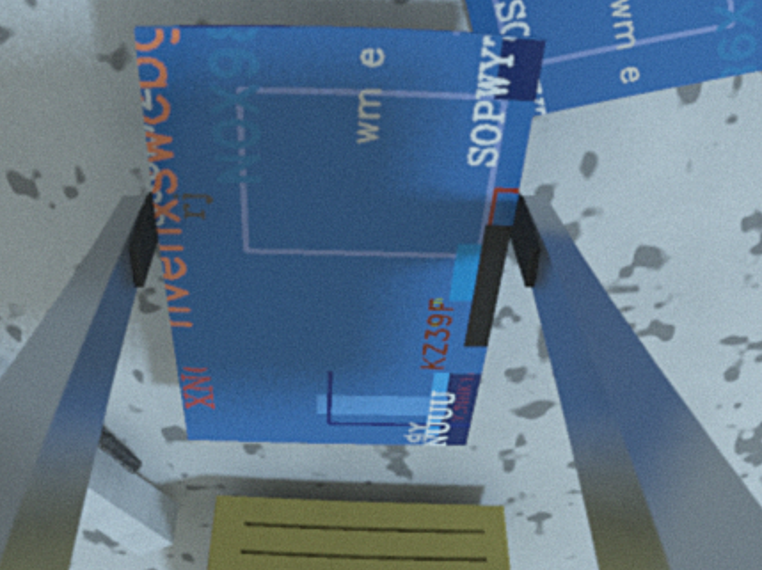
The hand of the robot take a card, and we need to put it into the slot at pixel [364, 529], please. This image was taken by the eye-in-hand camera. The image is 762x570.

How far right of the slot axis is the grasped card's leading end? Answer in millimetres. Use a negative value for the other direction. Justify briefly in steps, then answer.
Tip at (327, 442), slot at (364, 529)
Gap along the axis ≈ 33.4 mm
Pushed straight in, it lands at (323, 534)
Its miss has a component of 40.9 px left
Scale that way ≈ 4.49 px/mm
Offset = 40.9 / 4.49 = 9.1 mm
Final answer: -9.1
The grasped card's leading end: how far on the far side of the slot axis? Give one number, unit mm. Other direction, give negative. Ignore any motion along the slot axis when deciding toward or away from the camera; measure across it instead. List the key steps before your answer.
Tip at (327, 442), slot at (364, 529)
Gap along the axis ≈ 33.4 mm
Pushed straight in, it lands at (323, 534)
Its miss has a component of 8.9 px towards the camera
Scale that way ≈ 3.75 px/mm
Offset = 8.9 / 3.75 = 2.4 mm
Final answer: -2.4
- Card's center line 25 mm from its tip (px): (330, 353)
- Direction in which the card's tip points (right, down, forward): [-0.03, 0.72, 0.69]
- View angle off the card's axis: 38°
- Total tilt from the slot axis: 1°
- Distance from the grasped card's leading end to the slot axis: 9.4 mm
